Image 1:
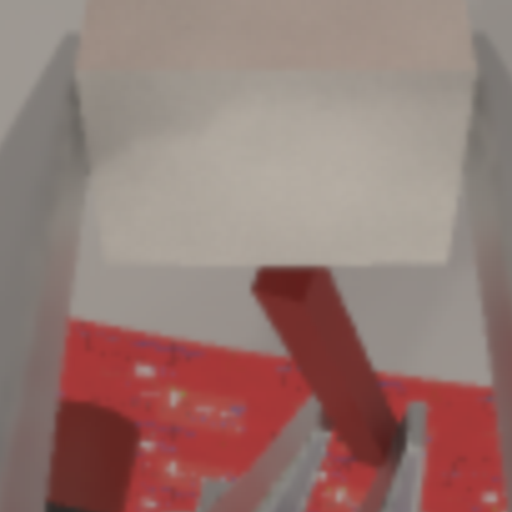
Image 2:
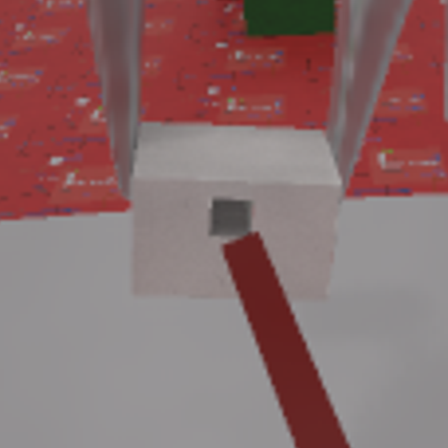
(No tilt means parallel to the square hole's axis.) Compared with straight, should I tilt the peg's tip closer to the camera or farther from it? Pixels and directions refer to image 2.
Farther from the camera.

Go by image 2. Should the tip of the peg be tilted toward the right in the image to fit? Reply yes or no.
yes

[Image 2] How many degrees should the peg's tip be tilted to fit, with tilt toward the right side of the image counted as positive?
10°

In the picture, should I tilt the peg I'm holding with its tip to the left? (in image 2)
No

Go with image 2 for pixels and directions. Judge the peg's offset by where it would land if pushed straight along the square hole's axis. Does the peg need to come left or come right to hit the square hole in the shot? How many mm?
Left, 2.0 mm

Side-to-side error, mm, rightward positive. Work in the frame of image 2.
2.0 mm

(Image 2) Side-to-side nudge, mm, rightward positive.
-2.0 mm

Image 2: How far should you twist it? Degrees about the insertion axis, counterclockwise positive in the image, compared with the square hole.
-22

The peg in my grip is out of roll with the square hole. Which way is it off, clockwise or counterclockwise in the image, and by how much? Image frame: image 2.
Counterclockwise, by 22°.

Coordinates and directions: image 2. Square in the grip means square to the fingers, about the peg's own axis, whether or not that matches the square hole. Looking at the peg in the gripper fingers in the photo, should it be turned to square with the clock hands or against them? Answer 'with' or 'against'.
with

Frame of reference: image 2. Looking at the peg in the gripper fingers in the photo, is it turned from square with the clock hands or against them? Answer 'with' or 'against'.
against
